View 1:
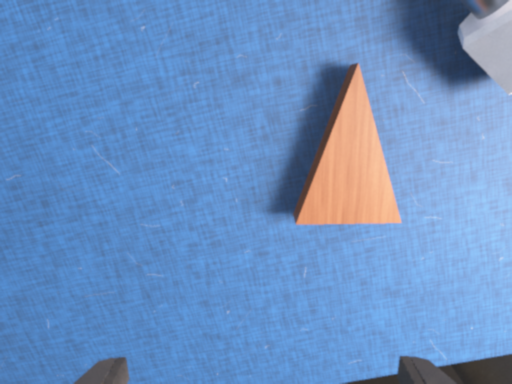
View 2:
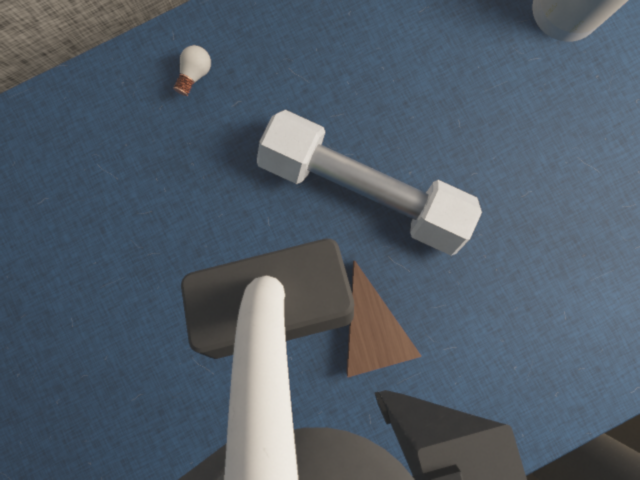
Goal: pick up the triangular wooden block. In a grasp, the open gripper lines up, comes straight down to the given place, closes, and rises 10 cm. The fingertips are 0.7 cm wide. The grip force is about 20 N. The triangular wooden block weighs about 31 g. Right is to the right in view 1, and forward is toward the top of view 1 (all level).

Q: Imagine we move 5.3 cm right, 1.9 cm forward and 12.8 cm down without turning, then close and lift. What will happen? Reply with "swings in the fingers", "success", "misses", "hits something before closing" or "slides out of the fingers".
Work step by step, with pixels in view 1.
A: Open fingertips: (293, 171) and (407, 170)
Their height above the table: 1.3 cm
Way in: clear.
The fingers overlap it by 0.4 cm from their tips.
Width at the pads: 4.3 cm
Once gripped, the pads press on it about 20° from head-on.
Weight: about 31 g
Center of mass: (347, 171), 0.1 cm horizontally from the middle of where it's gripped
The pads can hold that.
Answer: success

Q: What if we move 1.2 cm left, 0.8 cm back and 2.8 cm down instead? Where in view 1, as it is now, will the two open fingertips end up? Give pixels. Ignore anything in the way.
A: (125, 319) and (325, 318)

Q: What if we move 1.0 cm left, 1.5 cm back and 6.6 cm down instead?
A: (164, 278) and (314, 277)

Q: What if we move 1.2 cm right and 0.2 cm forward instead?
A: (176, 359) and (448, 358)

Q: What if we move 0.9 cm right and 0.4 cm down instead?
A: (170, 353) and (426, 352)

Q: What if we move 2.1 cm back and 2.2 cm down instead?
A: (160, 365) and (363, 364)
